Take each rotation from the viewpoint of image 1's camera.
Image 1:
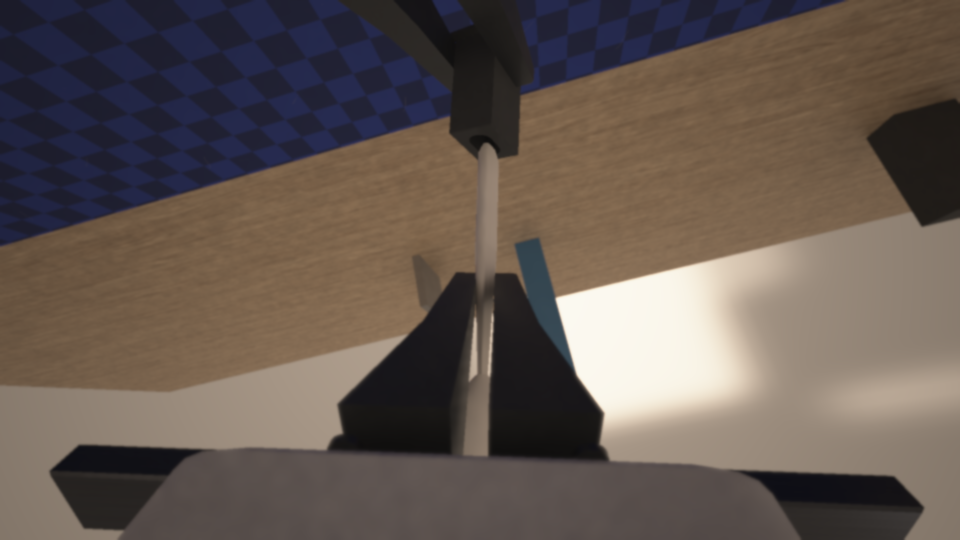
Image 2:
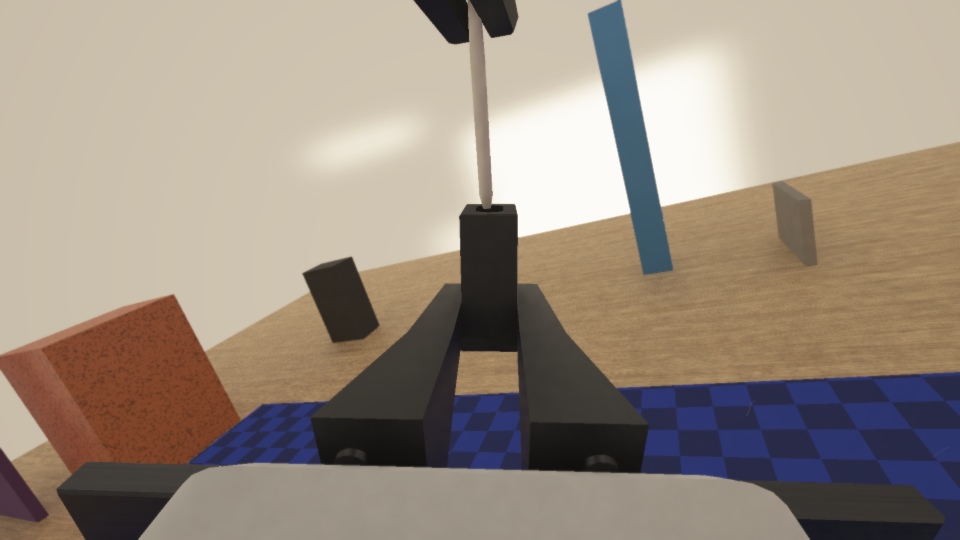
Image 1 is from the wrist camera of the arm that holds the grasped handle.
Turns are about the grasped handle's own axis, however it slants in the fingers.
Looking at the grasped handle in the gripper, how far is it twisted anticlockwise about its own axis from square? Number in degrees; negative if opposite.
27

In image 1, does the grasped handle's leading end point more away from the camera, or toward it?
Away

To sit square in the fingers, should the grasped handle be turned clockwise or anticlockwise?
Clockwise
